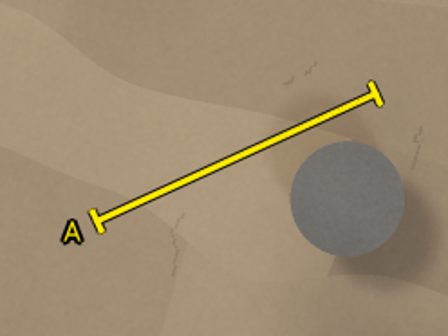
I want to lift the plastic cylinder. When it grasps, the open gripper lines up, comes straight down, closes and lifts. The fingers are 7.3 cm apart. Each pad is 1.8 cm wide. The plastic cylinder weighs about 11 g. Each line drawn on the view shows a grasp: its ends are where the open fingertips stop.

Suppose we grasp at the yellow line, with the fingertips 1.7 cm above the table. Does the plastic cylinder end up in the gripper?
No
